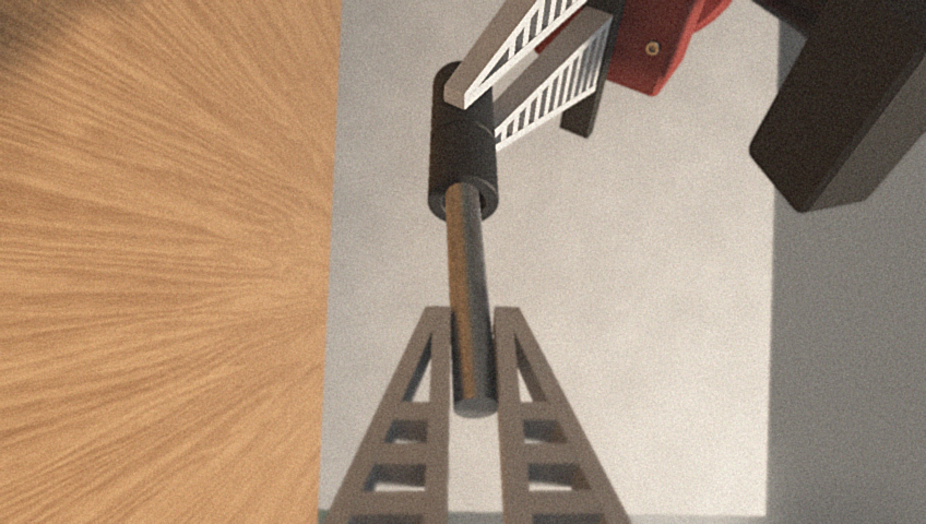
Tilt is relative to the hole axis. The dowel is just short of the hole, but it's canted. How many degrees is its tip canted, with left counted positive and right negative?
+2°
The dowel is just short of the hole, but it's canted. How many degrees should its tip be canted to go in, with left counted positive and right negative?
-2°
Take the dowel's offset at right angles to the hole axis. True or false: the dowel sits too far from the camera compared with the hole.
False
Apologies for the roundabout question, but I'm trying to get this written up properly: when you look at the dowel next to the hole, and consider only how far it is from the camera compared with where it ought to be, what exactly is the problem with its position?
It's too close to the camera
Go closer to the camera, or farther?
Farther.
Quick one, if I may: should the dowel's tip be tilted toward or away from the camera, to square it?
Toward
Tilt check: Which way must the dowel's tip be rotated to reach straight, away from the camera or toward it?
The tip must be rotated 4° toward the camera.
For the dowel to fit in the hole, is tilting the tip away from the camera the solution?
No
